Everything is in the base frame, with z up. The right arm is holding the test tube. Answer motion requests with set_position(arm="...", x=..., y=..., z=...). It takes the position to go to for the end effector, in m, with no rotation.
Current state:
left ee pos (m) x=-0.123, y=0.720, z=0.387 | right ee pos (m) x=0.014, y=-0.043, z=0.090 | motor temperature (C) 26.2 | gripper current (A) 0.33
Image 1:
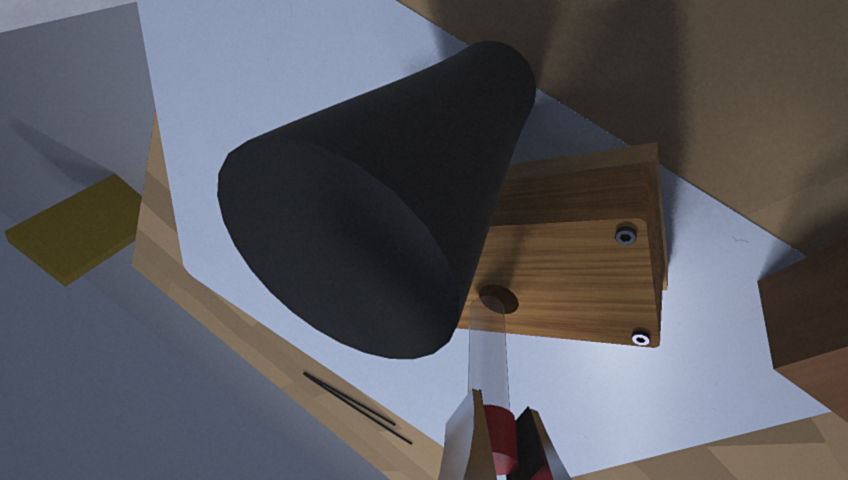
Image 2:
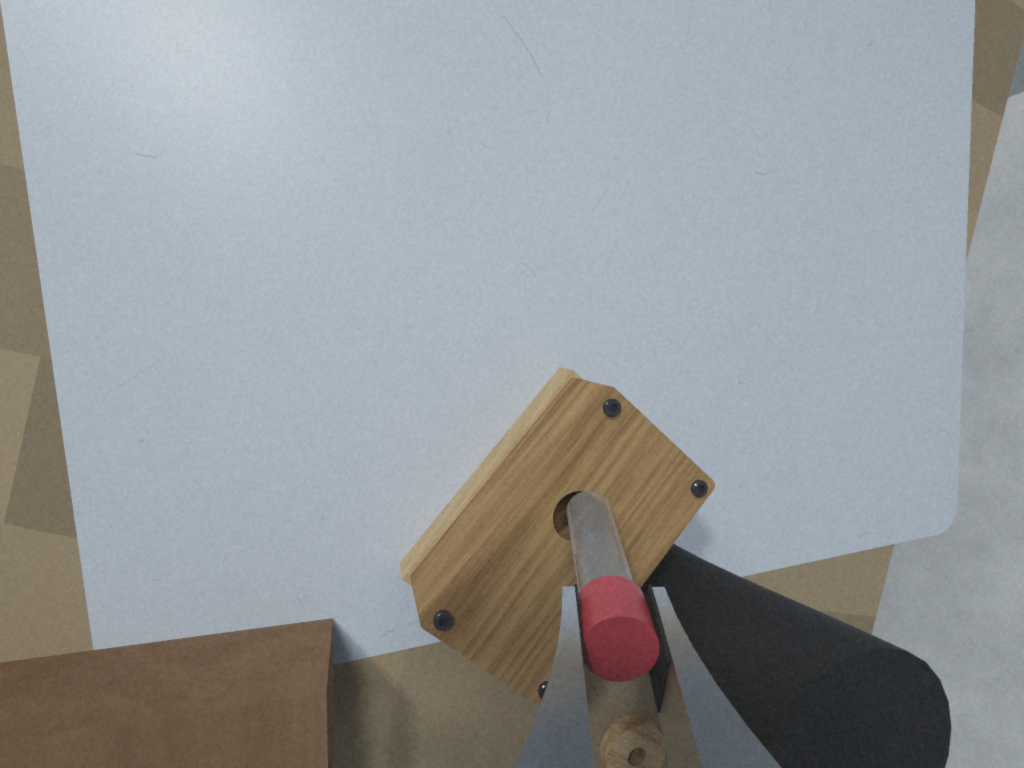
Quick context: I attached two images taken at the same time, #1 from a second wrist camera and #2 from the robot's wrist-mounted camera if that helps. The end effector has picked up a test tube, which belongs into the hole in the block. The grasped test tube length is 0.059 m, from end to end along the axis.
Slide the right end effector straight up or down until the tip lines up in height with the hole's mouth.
set_position(arm="right", x=0.014, y=-0.043, z=0.087)
